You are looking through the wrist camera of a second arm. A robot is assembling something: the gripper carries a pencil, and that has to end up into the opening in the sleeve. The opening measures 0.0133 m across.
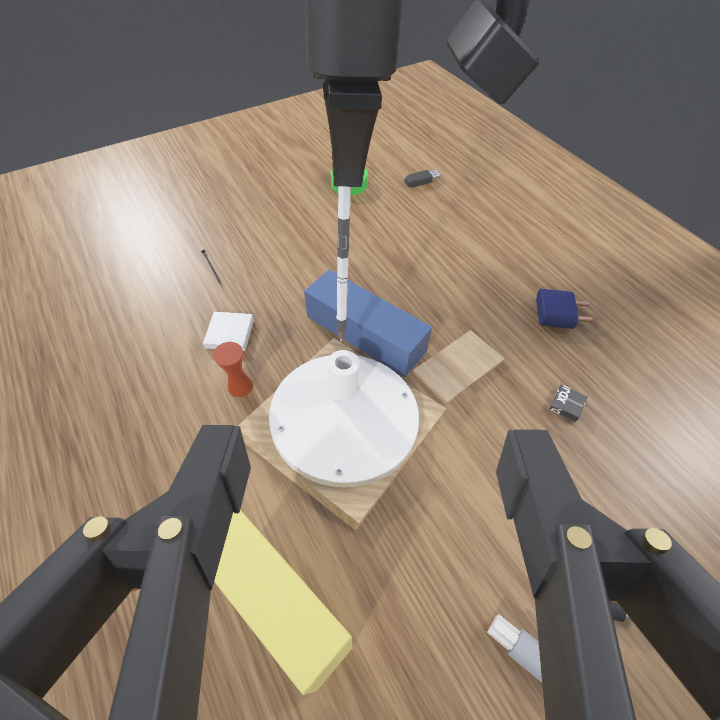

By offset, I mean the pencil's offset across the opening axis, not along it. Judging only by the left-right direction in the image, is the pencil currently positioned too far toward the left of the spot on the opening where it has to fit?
Yes
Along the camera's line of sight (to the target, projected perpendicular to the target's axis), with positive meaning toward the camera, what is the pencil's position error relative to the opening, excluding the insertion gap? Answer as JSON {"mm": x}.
{"mm": -18.4}
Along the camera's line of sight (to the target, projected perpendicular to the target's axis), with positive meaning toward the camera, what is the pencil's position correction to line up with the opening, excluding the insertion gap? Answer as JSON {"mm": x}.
{"mm": 18.4}
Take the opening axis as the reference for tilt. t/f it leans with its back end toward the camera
false
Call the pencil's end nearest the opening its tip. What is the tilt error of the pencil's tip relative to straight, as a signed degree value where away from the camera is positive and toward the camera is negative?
-4.8°
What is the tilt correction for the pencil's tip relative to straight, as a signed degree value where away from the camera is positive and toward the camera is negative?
+4.8°
